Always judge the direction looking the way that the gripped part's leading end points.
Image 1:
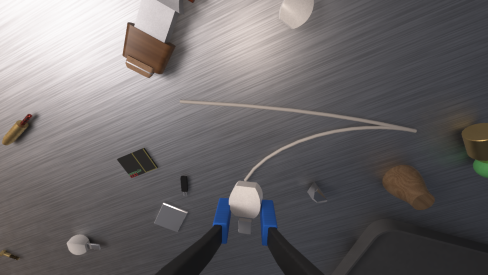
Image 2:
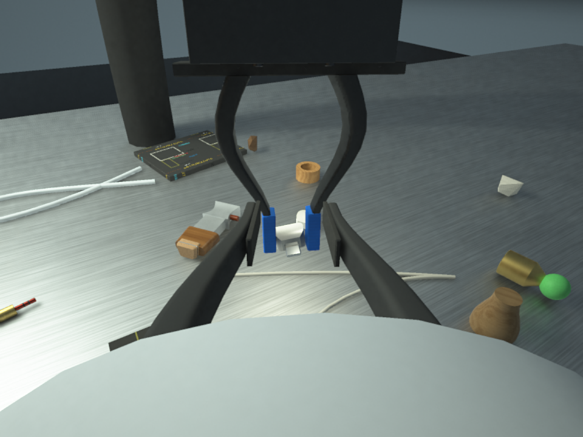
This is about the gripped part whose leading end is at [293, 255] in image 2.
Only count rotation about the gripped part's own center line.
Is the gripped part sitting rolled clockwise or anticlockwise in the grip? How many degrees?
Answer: 10 degrees clockwise
